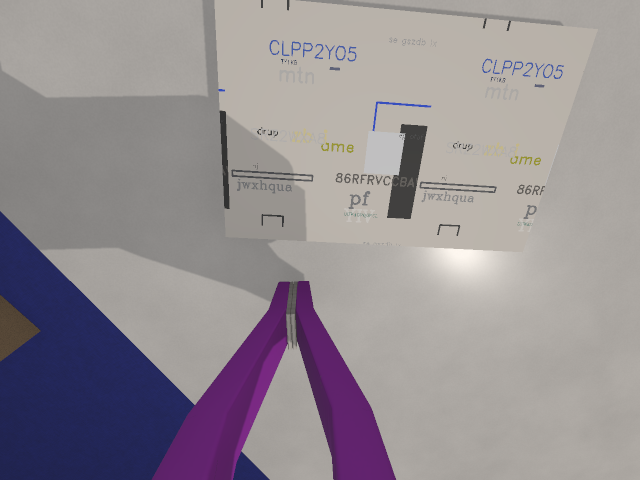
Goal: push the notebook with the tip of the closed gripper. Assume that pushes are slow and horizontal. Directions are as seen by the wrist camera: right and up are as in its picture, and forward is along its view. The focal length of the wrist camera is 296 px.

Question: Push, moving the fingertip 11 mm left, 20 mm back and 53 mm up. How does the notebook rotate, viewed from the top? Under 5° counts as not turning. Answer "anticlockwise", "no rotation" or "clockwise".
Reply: clockwise

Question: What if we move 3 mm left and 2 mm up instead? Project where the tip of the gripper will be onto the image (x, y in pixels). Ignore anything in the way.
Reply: (288, 293)
